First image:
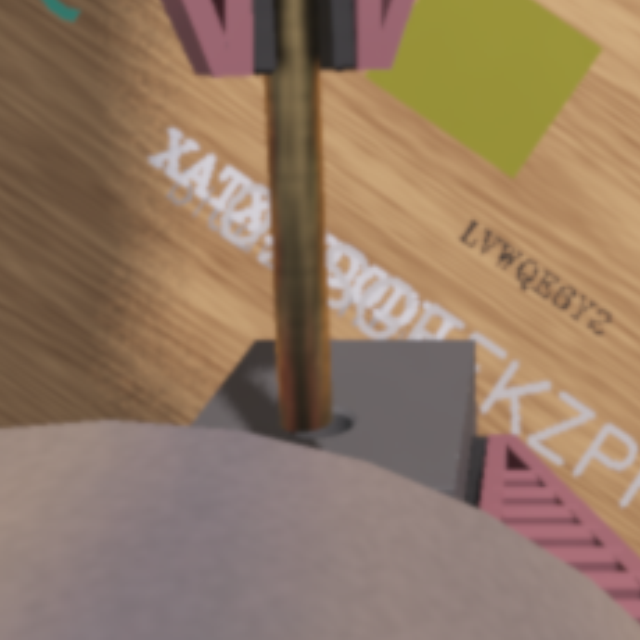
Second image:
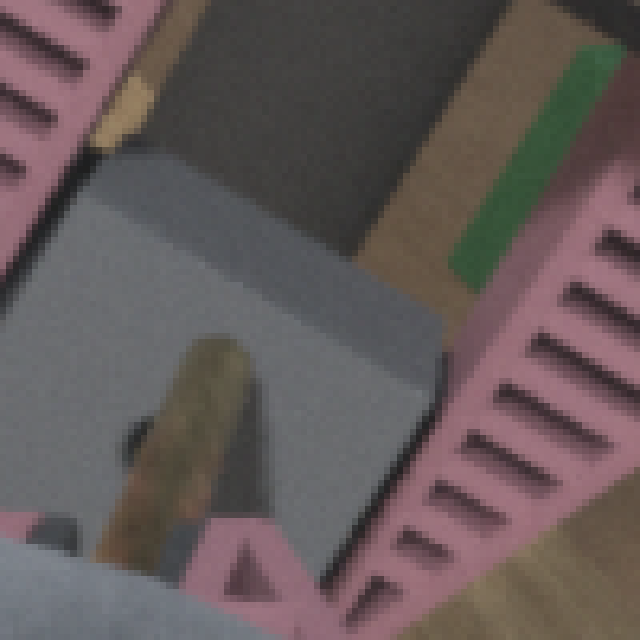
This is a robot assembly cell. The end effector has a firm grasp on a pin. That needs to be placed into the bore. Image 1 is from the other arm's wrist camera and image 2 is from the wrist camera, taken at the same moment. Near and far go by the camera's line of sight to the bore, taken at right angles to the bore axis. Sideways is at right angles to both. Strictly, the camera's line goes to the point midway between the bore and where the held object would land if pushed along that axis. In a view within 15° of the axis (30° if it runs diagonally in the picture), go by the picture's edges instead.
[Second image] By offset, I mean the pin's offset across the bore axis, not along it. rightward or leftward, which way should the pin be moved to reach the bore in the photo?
leftward
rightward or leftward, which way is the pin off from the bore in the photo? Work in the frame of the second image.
rightward
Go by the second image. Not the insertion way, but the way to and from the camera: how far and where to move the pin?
9.4 mm farther from the camera
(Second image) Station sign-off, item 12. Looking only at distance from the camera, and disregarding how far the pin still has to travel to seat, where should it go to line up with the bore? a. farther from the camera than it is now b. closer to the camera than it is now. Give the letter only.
a
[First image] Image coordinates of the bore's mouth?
(320,421)
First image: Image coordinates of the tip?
(306,420)
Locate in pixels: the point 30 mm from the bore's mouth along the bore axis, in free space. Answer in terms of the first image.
(310,133)
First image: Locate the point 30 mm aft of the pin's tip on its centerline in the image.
(293,98)
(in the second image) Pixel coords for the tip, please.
(216,370)
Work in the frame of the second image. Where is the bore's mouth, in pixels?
(167,463)
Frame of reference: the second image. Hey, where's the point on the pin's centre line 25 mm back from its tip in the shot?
(151,531)
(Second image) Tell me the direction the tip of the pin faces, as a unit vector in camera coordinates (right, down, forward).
[0.01, -0.14, 0.99]
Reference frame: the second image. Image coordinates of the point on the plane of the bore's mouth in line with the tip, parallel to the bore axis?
(226,346)
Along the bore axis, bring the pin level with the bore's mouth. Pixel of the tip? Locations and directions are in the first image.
(308,466)
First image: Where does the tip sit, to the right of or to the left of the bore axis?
left
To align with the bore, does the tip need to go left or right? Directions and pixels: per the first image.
right
